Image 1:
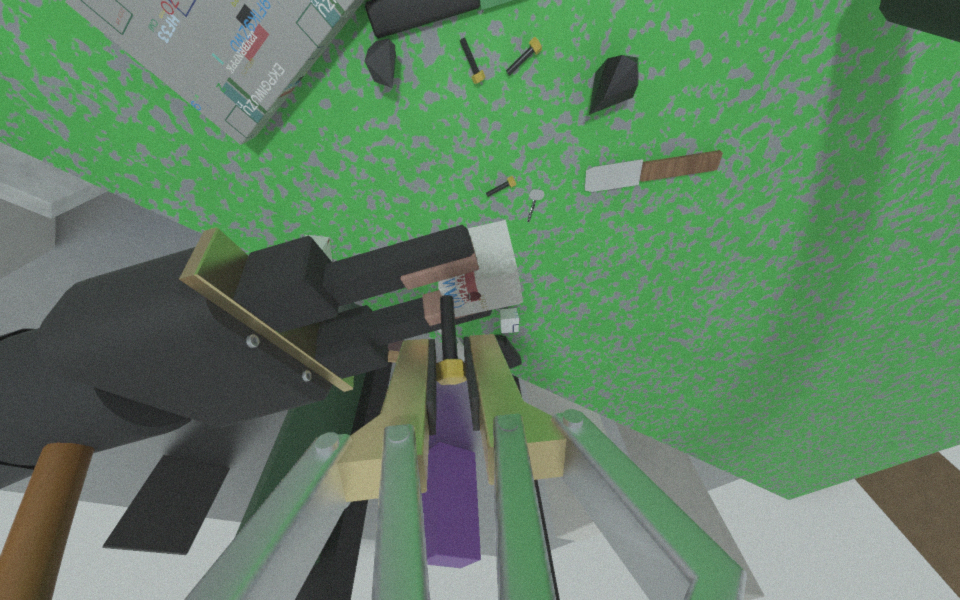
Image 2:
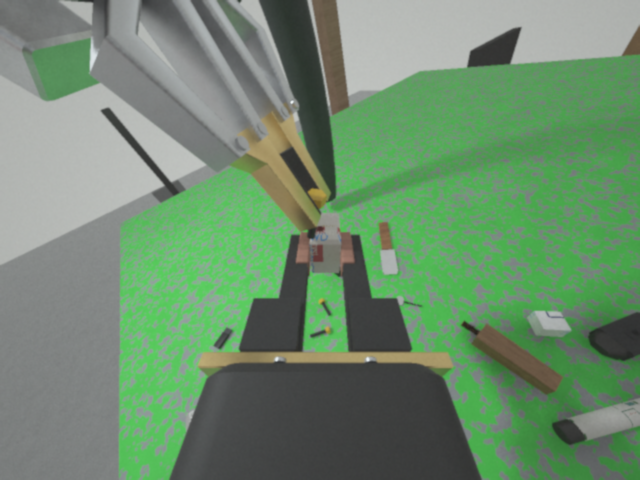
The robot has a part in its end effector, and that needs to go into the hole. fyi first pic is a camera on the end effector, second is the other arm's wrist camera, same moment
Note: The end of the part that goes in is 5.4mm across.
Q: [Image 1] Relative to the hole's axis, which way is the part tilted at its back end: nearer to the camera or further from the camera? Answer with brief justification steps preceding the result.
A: Tip at [446, 297]
30 mm back along its center line: [451, 372]
If it were straight, that would be at [450, 368]
The difference has a component of 5.6 px further from the camera
At about 1.28 px/mm, that's 5.6 / 1.28 = 4.4 mm
Its back end leans asin(4.4 / 30) = 8° that way, so its tip points nearer to the camera
So: further
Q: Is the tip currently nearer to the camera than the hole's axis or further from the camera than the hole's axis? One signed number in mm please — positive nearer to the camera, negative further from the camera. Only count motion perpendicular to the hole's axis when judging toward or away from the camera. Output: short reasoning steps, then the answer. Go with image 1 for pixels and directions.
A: Image 1: tip at [446, 297], hole at [473, 296]
Image 2: tip at [311, 236], hole at [319, 228]
Let g be the gap along the axis, d the offset away from image 1's camera, and s the offset to the right in image 1
s ≈ -10.9 mm
In image 1 it looks -0.7 mm out along the axis: 0.79 g + 0.61 d + 0.03 s = -0.7
In image 2 it looks -5.8 mm across the axis (right is positive): 0.97 d + 0.22 s = -5.8
Solving: g = 2.2 mm, d = -3.5 mm
So: 3.5
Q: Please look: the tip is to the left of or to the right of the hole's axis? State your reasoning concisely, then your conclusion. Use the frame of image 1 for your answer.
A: Tip at [446, 297], hole at [473, 296]
Gap along the axis ≈ 2.2 mm
Pushed straight in, it lands at [446, 293]
Its miss has a component of 27.1 px to the left
Scale that way ≈ 2.49 px/mm
Offset = 27.1 / 2.49 = 10.9 mm
So: left
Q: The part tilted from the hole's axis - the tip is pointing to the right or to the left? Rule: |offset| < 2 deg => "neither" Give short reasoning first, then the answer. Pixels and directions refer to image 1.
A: Tip at [446, 297]
30 mm back along its center line: [451, 372]
If it were straight, that would be at [450, 368]
The difference has a component of 0.4 px to the left
At about 2.93 px/mm, that's 0.4 / 2.93 = 0.1 mm
Its back end leans asin(0.1 / 30) = 0° that way
So: neither
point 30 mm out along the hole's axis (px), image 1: [482, 363]
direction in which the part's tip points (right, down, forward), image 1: [-0.10, -0.86, 0.50]
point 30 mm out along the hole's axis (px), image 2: [318, 190]
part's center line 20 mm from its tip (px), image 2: [314, 212]
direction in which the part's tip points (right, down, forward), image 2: [-0.14, 0.66, 0.74]
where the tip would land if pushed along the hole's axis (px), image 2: [311, 238]
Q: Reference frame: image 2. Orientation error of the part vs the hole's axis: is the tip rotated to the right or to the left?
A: left
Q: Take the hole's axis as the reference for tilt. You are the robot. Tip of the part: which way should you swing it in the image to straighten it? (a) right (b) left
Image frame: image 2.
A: a
